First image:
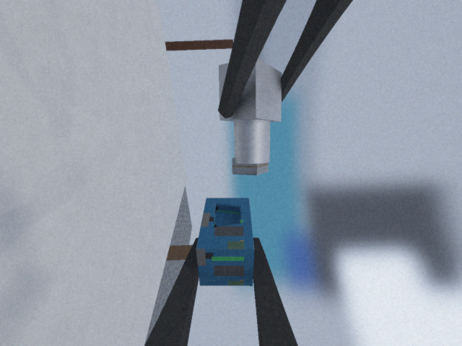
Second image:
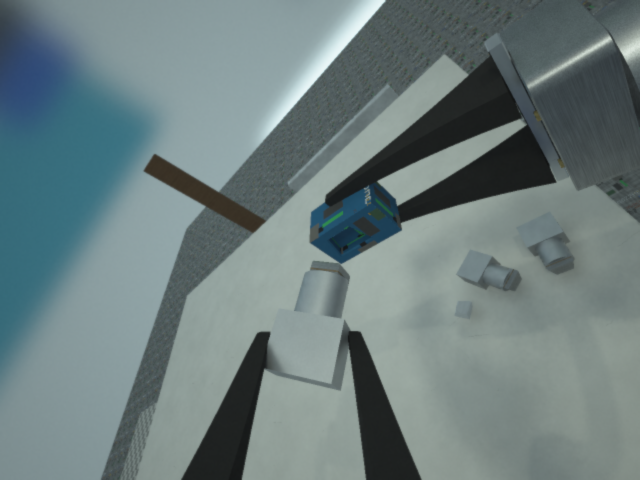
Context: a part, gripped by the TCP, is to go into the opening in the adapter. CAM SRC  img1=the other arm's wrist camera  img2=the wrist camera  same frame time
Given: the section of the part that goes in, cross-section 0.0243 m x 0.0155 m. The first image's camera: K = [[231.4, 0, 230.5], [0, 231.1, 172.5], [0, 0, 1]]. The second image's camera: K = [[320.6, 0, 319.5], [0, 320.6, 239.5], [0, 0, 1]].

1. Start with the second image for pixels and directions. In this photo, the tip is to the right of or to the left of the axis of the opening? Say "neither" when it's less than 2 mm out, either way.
Left
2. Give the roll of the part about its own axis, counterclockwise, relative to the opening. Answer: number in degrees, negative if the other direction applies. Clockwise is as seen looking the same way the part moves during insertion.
-32
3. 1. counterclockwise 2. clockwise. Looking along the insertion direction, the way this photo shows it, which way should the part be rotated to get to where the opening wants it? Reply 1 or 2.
1
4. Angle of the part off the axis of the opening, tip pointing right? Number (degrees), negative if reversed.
13
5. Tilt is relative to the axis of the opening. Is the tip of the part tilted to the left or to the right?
The tip is tilted to the right.
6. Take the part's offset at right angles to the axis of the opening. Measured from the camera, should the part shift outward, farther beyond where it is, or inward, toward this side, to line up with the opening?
Outward
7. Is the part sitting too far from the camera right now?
No
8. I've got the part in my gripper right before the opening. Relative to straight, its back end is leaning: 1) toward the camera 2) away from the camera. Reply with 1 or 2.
2
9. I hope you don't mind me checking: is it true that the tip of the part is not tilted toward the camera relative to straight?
No
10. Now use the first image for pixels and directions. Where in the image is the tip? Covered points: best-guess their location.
[252, 172]
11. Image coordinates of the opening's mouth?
[227, 213]
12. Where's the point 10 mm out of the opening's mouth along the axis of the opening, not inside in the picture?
[226, 202]
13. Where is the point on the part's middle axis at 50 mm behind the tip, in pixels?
[252, 93]
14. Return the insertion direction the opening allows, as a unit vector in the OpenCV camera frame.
[0.01, 0.89, 0.45]
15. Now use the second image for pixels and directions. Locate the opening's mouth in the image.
[347, 240]
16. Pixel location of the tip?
[328, 267]
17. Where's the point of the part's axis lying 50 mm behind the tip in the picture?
[308, 350]
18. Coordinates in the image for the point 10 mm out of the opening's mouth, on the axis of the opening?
[348, 251]
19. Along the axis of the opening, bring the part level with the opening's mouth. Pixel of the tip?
[329, 229]
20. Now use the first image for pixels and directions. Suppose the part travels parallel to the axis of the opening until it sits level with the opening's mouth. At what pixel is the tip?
[250, 212]
